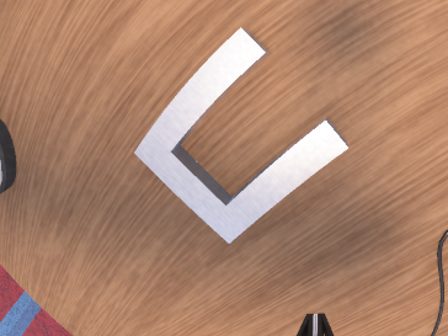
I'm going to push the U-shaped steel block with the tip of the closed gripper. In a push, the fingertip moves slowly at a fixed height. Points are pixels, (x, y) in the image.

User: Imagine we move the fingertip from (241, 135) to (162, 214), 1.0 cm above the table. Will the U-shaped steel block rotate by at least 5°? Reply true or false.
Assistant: false
